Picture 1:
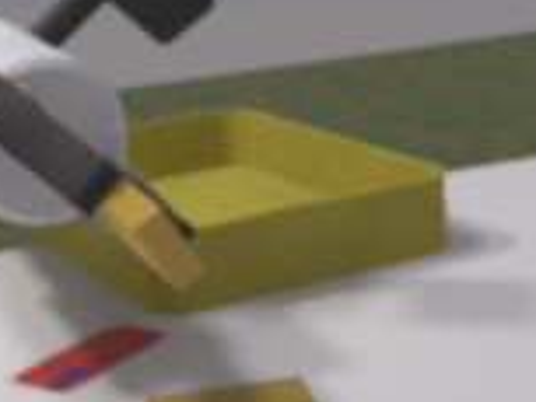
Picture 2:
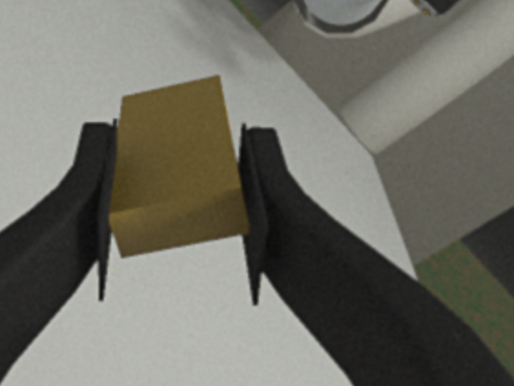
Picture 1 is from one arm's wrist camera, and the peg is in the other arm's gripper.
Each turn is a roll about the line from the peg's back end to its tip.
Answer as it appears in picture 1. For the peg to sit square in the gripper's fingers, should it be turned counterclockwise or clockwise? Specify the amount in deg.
15.3° counterclockwise

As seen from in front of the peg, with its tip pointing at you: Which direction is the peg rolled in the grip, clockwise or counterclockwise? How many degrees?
15.3° clockwise

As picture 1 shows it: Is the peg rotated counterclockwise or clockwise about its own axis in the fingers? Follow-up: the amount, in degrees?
15.3° clockwise

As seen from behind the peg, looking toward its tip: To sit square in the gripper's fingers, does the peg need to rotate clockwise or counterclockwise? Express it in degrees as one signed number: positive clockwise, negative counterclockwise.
15.3
